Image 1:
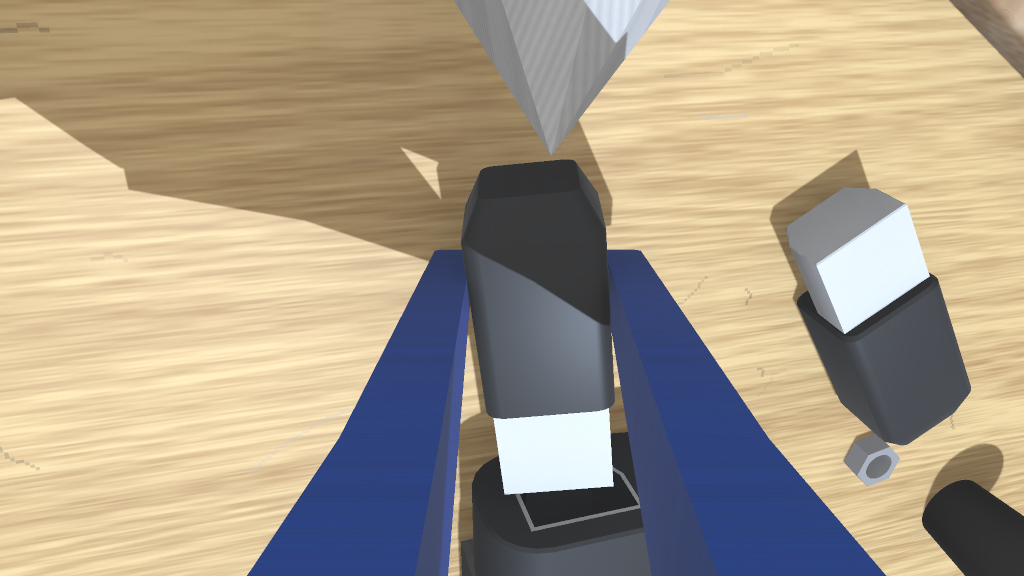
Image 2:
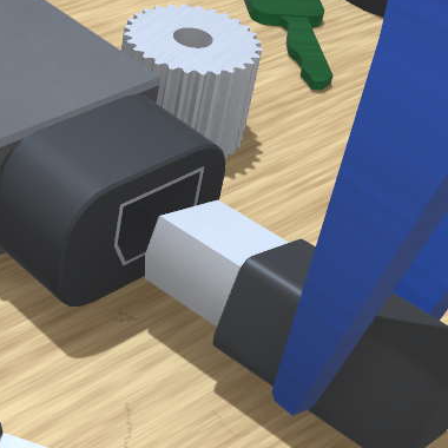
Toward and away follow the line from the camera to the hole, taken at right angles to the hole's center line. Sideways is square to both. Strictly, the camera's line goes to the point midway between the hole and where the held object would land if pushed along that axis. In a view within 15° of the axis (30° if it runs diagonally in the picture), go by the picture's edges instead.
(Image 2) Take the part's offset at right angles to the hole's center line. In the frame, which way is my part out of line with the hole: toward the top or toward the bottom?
bottom
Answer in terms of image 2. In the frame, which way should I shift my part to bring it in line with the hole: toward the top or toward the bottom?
top
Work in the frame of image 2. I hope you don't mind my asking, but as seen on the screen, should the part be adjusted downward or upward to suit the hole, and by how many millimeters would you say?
Upward, 1 mm
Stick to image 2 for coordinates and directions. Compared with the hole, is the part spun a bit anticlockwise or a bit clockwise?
clockwise
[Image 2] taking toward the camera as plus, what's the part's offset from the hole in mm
-4 mm
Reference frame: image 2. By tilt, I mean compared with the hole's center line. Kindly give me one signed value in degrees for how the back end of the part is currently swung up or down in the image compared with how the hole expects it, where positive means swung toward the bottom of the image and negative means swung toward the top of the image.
-5°
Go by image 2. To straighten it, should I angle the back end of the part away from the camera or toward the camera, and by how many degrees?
Toward the camera, 4 degrees
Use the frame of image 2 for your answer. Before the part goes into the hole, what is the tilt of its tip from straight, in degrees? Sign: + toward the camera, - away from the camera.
+4°
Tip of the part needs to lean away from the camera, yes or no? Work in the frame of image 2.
Yes
